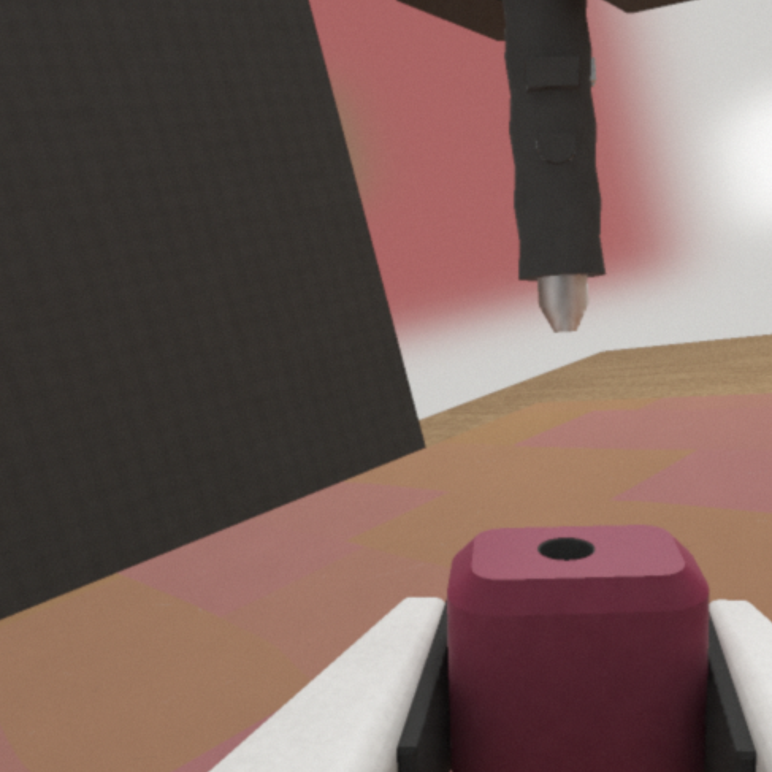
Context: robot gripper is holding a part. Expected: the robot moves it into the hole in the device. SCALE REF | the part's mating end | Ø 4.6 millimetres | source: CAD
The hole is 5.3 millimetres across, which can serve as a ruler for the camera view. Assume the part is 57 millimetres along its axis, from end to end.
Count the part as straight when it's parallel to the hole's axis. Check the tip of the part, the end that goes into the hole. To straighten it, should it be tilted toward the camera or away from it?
Away from it
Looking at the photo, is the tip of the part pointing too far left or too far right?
It's pointing too far right.
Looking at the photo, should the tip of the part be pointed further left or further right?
It should be pointed further left.
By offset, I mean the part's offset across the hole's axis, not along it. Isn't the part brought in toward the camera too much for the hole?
Yes
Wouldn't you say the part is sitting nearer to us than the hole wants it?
Yes
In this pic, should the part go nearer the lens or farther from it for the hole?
Farther
